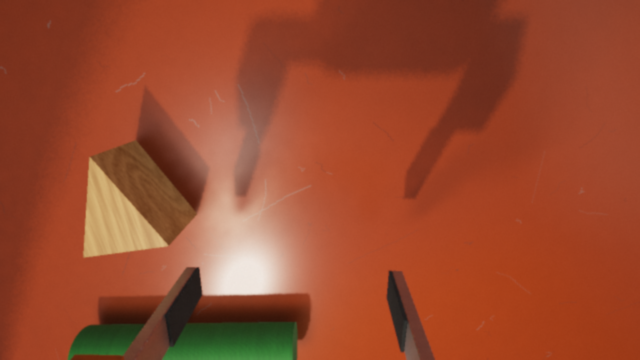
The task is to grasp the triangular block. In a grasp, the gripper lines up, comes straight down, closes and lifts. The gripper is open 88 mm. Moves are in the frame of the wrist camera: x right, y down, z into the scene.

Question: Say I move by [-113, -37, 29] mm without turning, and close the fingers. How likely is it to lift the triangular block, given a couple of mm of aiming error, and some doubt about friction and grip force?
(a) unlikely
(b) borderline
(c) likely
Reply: a
